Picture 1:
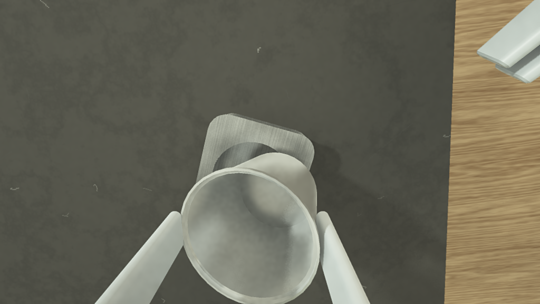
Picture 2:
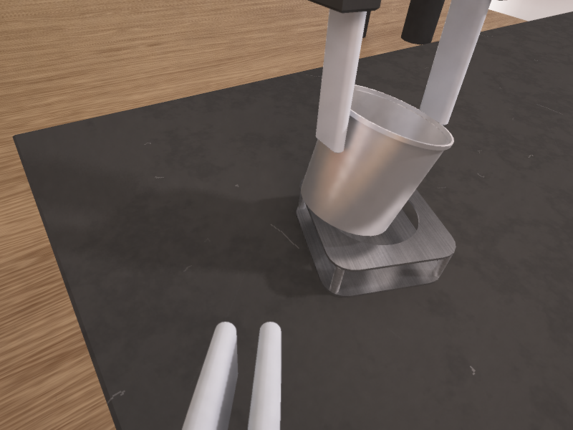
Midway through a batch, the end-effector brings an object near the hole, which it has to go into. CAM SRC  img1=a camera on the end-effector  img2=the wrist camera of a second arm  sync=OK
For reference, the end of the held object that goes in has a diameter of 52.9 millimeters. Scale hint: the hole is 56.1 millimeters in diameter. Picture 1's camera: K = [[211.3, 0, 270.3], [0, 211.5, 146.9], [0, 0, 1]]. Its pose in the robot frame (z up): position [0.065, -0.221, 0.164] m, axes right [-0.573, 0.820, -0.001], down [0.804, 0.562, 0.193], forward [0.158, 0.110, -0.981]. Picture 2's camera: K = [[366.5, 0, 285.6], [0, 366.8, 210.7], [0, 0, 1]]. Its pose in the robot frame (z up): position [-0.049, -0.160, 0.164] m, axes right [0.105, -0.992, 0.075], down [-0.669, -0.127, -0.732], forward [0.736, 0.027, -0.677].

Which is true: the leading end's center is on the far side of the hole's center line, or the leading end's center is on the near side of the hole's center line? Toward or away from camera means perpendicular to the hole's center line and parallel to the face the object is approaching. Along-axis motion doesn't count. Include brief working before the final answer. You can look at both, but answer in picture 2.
Picture 2: leading end at (345, 203), hole at (370, 209)
Picture 1: leading end at (276, 191), hole at (251, 181)
Let g be the gap along the axis, d the offset away from picture 2's camera, and s the offset to the right in picture 2
s ≈ -14.7 mm
In picture 2 it looks -1.1 mm out along the axis: 0.77 g + 0.64 d + 0.03 s = -1.1
In picture 1 it looks 17.8 mm across the axis (right is positive): -0.54 d - 0.84 s = 17.8
Solving: g = 7.5 mm, d = -10.1 mm
Final answer: Near side
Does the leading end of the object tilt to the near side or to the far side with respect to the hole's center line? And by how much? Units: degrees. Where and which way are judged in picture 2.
11 degrees to the near side
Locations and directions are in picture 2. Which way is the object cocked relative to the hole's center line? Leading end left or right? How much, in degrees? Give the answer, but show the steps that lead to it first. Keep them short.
Leading end at (345, 203)
50 mm back along its center line: (387, 122)
If it were straight, that would be at (364, 123)
The difference has a component of 20.9 px right
At about 2.14 px/mm, that's 20.9 / 2.14 = 9.8 mm
Its tail end leans asin(9.8 / 50) = 11° that way, so its leading end points left
Final answer: 11 degrees left
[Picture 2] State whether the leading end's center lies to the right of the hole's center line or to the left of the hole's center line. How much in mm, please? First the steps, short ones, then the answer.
Leading end at (345, 203), hole at (370, 209)
Gap along the axis ≈ 7.3 mm
Pushed straight in, it lands at (342, 213)
Its miss has a component of 25.9 px left
Scale that way ≈ 1.76 px/mm
Offset = 25.9 / 1.76 = 14.7 mm
Final answer: 14.7 mm left
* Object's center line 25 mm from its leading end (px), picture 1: (265, 208)
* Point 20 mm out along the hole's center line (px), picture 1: (248, 193)
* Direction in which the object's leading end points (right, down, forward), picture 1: [0.27, -0.17, 0.95]
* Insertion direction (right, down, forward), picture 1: [0.00, -0.19, 0.98]
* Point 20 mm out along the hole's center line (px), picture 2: (379, 182)
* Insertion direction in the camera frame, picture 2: [-0.08, 0.73, 0.68]
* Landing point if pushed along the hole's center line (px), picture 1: (276, 187)
